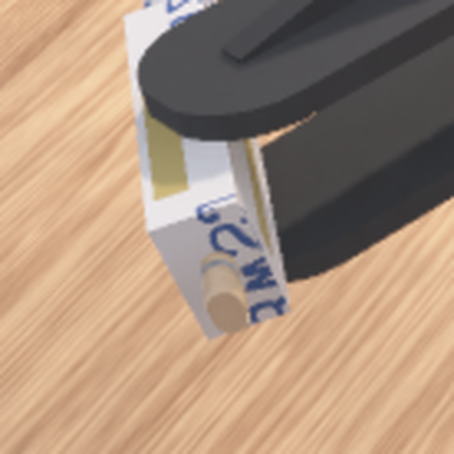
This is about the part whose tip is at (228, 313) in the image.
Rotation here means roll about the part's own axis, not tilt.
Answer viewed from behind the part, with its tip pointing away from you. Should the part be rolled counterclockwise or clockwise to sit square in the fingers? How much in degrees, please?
7° counterclockwise
